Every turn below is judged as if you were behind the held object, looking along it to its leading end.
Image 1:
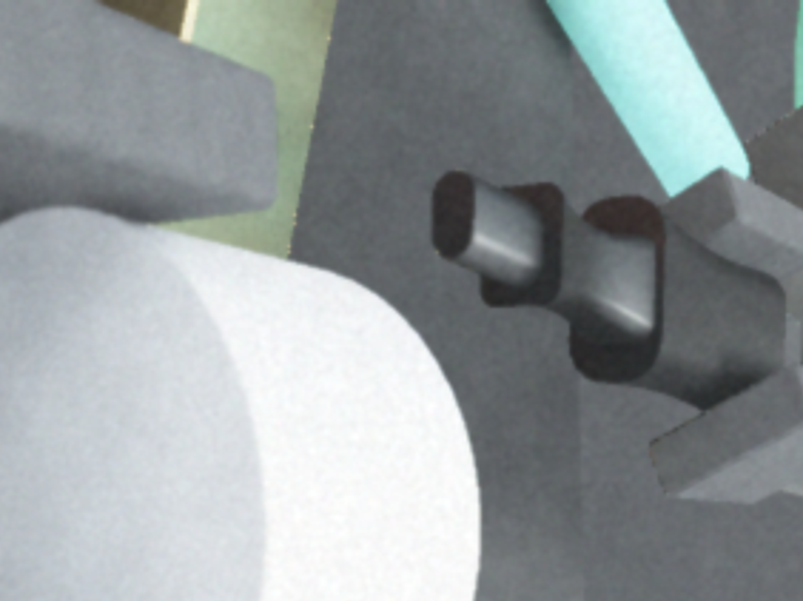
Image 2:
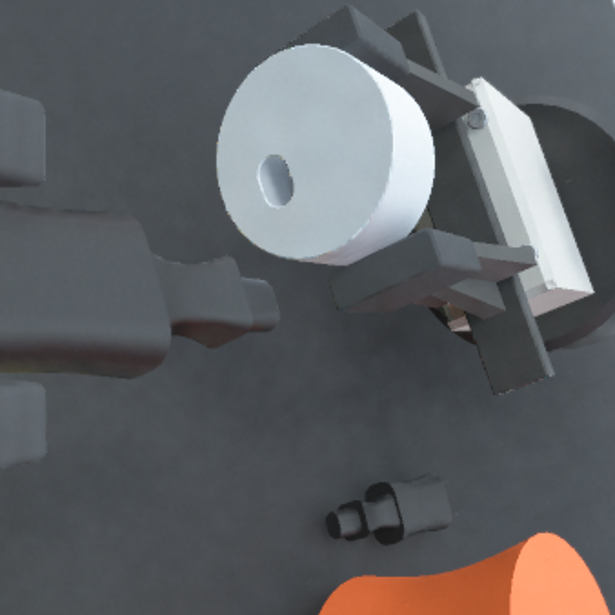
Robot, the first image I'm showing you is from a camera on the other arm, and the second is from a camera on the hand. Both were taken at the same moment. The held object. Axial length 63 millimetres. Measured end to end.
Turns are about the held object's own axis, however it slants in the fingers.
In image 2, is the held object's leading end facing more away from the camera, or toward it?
Away
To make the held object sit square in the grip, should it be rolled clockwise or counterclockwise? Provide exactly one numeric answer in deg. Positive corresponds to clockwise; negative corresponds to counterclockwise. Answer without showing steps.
+24
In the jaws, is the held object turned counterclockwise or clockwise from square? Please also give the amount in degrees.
24° counterclockwise
